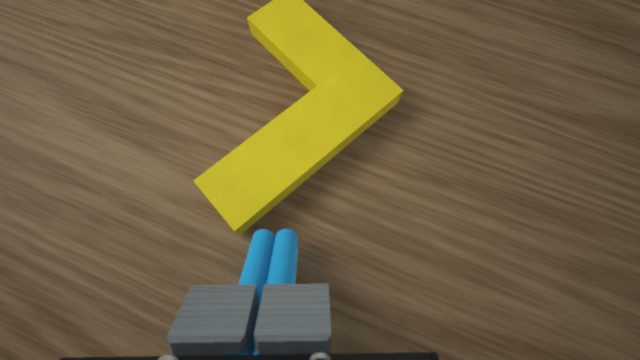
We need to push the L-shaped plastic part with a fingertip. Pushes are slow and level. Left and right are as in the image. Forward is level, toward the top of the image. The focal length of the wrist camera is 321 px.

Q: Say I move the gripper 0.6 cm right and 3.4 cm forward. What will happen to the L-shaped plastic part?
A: It slides, and turns clockwise by about 15° (seen from above).

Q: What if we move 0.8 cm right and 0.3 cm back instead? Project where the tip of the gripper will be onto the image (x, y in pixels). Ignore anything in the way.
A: (295, 252)

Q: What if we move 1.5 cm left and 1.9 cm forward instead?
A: (240, 197)
